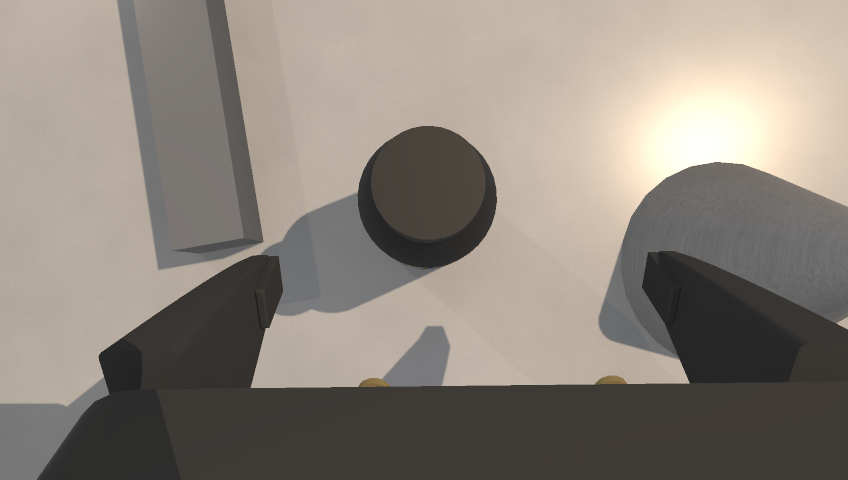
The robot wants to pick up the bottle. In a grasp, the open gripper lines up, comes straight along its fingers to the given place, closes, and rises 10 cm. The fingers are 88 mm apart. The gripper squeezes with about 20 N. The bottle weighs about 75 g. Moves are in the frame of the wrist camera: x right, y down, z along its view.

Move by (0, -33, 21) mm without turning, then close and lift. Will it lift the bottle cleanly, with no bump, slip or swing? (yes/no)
yes

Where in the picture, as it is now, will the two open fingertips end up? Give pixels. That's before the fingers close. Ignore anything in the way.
(299, 147) and (618, 144)

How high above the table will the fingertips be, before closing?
77 mm
